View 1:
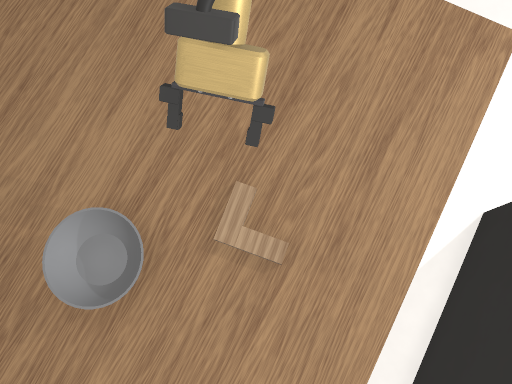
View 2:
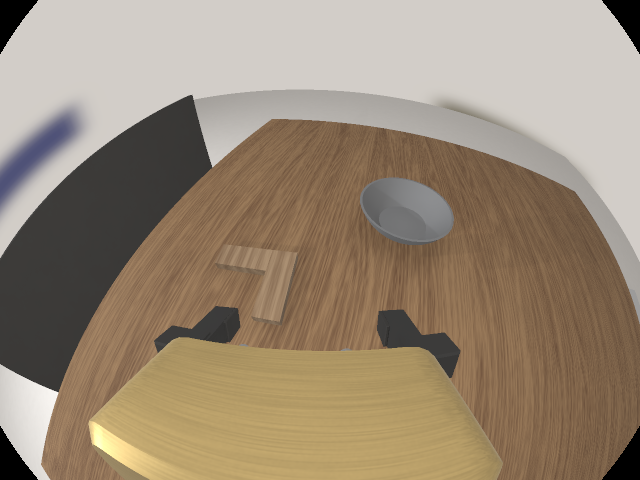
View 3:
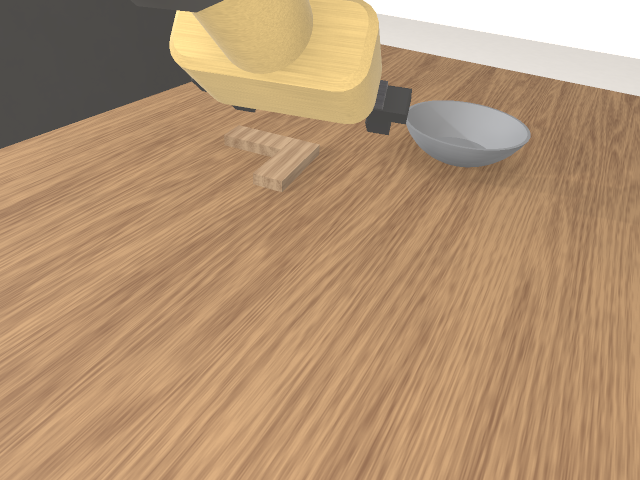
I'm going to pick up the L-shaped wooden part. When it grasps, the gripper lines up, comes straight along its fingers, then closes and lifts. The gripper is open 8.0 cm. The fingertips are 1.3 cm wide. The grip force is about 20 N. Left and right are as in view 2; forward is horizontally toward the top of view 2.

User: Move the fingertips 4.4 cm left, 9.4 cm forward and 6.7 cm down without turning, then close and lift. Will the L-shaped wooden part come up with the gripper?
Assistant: No

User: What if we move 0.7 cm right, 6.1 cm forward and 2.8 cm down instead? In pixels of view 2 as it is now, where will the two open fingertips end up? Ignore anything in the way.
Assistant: [271, 262] and [368, 262]

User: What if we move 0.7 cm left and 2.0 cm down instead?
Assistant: [239, 328] and [361, 332]

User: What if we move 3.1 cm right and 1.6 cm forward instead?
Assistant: [292, 295] and [420, 292]

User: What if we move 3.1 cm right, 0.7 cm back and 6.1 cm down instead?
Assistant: [300, 356] and [400, 353]
